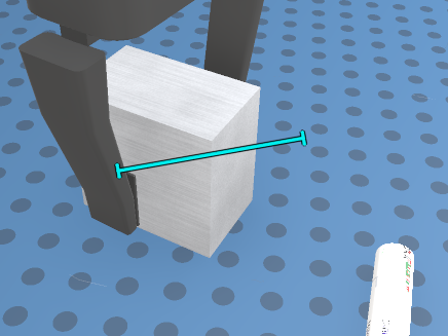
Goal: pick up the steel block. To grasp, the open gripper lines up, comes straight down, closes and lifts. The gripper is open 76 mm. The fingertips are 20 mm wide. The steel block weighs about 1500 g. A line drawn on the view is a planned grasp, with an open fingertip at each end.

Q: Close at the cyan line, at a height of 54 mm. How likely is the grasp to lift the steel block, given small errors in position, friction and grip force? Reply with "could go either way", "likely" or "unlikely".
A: unlikely
